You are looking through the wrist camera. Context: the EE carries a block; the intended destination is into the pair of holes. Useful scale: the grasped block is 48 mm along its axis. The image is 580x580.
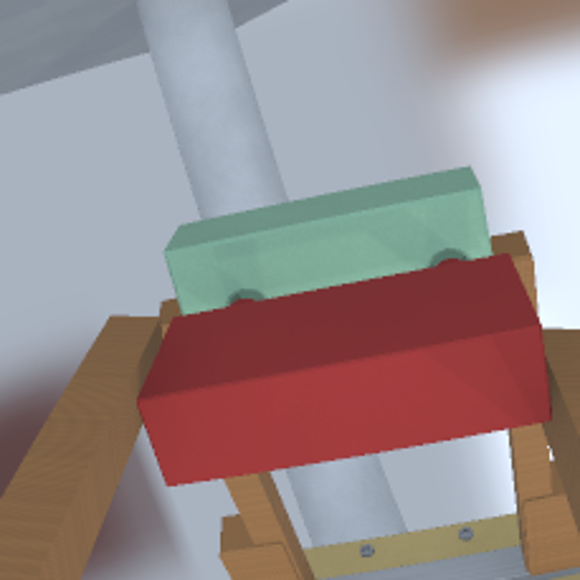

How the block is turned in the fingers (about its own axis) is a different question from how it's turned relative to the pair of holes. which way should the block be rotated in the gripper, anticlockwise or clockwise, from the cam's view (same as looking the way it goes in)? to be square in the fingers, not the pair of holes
clockwise
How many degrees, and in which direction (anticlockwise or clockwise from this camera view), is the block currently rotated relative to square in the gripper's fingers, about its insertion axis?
14°, anticlockwise
